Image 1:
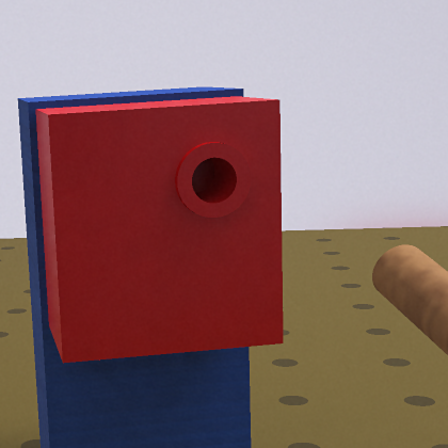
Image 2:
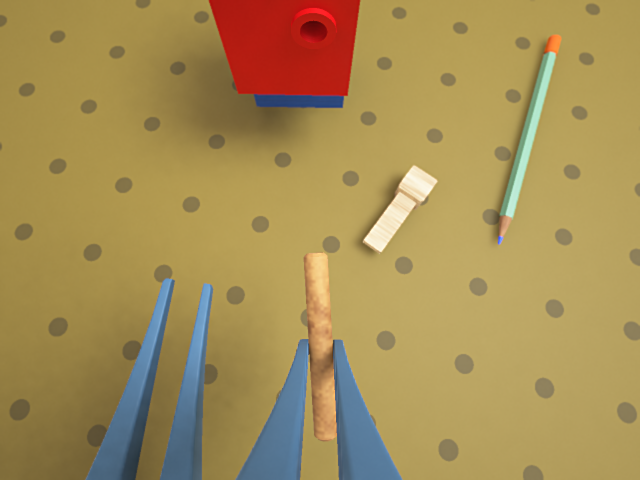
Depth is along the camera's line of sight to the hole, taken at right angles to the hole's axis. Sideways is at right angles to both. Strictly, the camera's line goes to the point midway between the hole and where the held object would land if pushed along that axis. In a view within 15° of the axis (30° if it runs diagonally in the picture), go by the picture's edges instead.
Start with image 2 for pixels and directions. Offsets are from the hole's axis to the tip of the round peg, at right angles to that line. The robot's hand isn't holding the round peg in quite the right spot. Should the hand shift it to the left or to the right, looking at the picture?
It should shift it to the left.
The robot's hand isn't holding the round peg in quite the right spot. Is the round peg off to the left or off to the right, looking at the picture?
It's off to the right.
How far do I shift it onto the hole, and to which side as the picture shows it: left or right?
1.8 mm to the left
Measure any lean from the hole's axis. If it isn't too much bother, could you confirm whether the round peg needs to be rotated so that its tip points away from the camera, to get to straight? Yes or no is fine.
Yes
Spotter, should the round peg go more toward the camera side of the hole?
Yes
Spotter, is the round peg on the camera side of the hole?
No
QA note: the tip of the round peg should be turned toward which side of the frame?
Right
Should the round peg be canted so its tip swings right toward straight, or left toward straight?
Right
